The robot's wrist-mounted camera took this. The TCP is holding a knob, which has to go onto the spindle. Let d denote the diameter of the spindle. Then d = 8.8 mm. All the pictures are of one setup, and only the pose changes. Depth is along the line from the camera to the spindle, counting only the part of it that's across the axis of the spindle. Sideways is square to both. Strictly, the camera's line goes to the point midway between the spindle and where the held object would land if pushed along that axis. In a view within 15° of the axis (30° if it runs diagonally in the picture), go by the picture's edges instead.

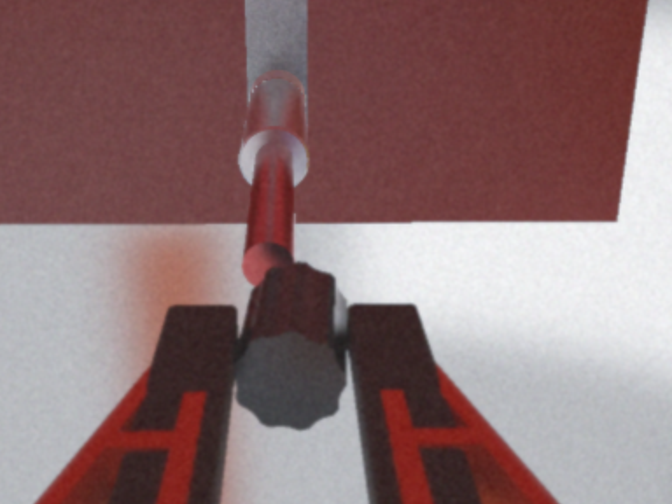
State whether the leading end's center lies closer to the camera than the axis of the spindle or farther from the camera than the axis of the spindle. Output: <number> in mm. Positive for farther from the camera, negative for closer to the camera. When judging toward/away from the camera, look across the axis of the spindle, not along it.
0.1
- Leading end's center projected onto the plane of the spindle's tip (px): [297, 267]

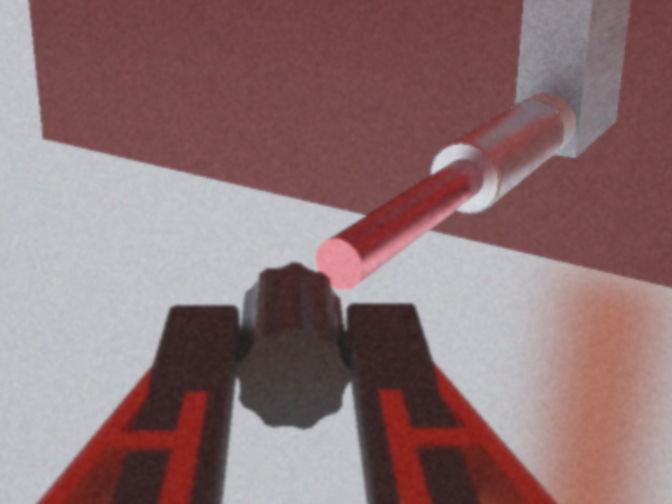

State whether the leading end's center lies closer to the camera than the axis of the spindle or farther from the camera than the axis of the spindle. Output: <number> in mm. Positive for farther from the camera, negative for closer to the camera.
1.0
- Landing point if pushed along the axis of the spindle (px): [338, 272]

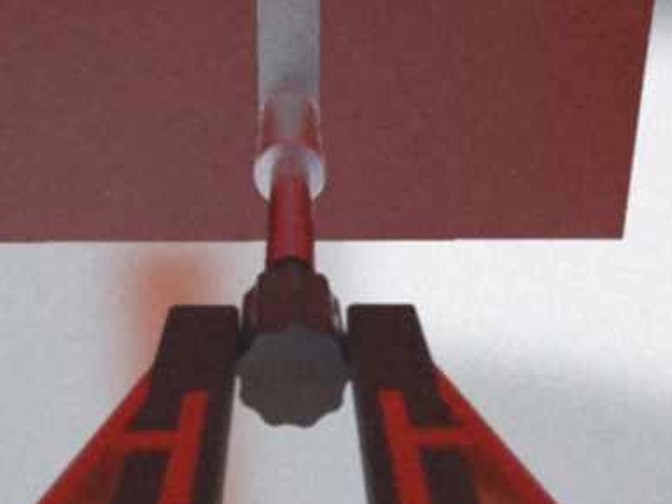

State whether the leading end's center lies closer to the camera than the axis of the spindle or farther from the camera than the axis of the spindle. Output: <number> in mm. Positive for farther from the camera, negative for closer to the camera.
-0.1
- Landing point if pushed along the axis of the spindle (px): [290, 280]

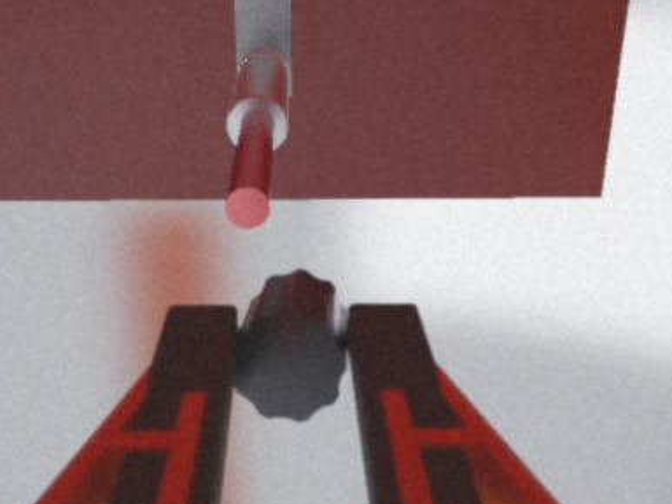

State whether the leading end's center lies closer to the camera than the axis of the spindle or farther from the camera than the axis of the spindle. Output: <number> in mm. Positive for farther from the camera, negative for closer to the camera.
0.3
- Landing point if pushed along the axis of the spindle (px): [295, 212]

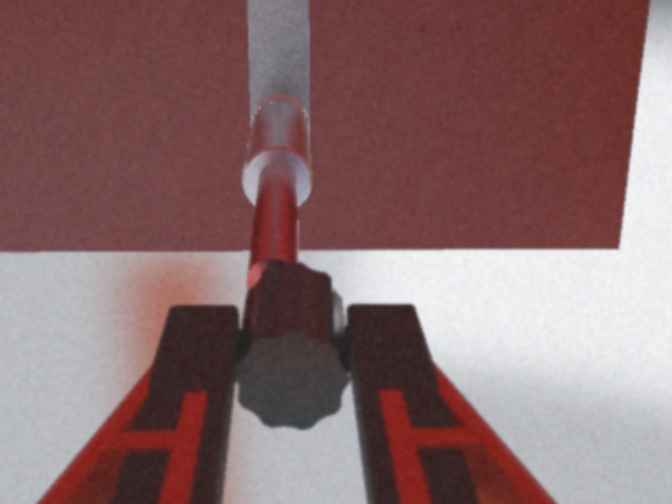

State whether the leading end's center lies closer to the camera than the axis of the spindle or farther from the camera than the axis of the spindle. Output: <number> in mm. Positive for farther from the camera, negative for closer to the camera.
-1.9
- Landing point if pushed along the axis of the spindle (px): [293, 272]

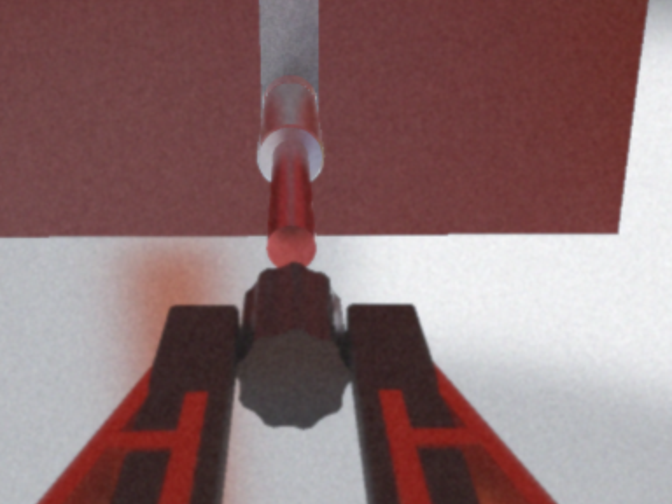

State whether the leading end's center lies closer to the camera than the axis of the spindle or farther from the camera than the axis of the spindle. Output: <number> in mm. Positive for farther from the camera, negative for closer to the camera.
0.0
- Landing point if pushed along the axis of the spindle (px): [291, 248]

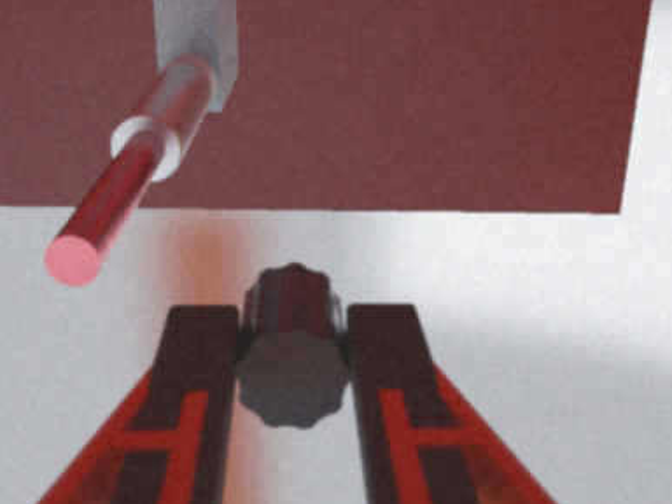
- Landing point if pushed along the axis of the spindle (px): [293, 288]

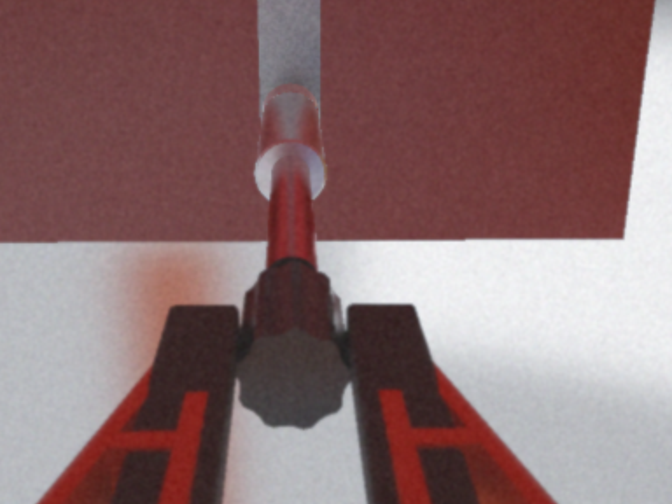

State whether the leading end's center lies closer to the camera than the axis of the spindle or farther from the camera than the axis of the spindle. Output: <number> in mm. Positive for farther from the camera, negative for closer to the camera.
0.0
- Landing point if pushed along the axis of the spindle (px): [291, 281]
